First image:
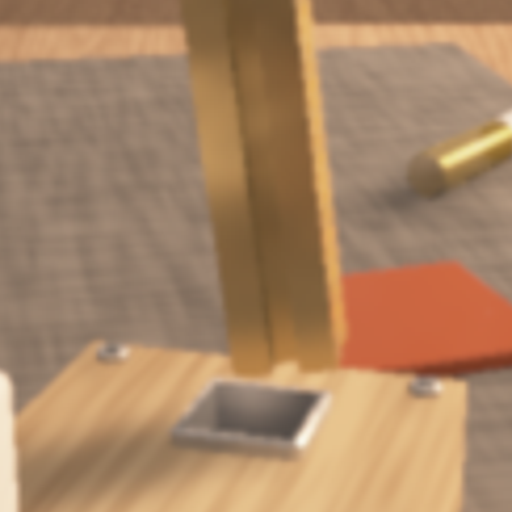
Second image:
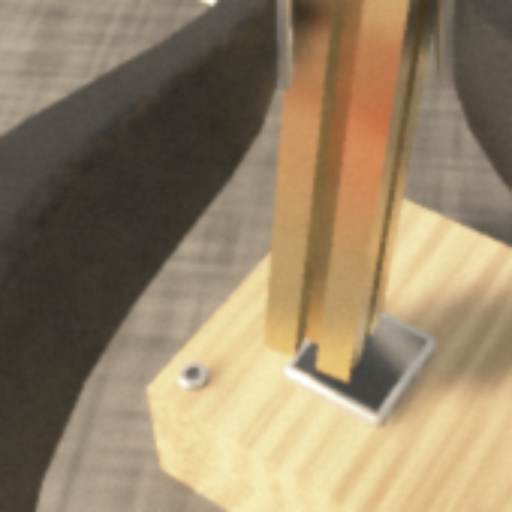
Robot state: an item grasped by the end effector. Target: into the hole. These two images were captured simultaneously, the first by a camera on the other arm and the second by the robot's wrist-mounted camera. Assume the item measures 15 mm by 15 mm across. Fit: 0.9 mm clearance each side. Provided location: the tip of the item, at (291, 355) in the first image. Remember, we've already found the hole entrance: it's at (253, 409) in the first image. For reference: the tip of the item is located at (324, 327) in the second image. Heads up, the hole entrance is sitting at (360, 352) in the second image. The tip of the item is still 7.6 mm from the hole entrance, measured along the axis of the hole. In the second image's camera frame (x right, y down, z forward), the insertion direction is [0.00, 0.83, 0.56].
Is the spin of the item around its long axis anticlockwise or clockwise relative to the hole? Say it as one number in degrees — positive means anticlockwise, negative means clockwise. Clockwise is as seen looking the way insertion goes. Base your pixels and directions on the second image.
+10
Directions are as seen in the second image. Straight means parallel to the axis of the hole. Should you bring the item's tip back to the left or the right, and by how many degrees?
The right, 6°
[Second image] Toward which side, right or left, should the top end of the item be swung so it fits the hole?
left
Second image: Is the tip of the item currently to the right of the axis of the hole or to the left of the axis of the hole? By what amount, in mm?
6 mm left
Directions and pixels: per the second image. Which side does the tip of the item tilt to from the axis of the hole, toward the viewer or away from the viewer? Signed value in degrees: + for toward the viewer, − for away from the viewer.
-4
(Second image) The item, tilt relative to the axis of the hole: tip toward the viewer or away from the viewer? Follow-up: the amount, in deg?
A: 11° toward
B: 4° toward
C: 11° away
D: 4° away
D
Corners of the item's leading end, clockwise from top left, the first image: (247, 339), (346, 332), (338, 371), (233, 378)
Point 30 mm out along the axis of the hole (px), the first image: (249, 212)
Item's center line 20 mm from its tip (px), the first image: (274, 222)
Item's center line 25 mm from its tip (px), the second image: (337, 230)
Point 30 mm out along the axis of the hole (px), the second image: (360, 229)
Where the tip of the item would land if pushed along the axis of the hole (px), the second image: (325, 356)
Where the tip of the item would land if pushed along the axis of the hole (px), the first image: (291, 402)
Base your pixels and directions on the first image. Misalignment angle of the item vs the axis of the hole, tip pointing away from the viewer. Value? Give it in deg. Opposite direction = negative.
-2
